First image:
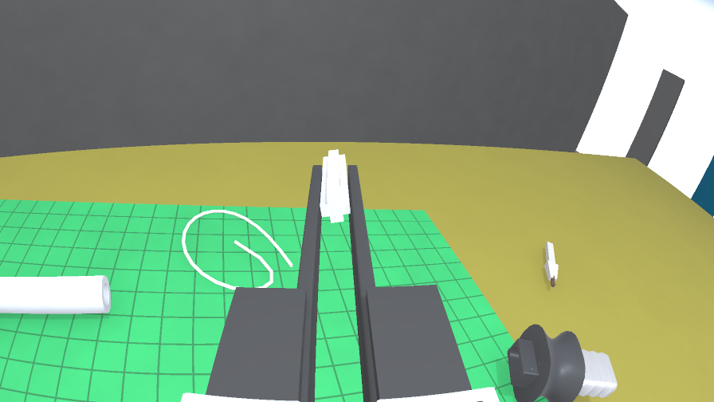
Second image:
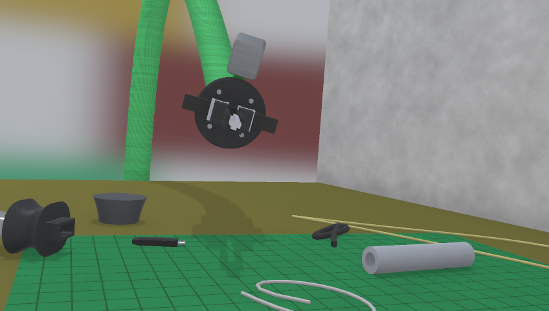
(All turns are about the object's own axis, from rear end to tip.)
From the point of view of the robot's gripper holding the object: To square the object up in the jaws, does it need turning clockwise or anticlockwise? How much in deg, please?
clockwise, 8°
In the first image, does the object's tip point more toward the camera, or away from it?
away
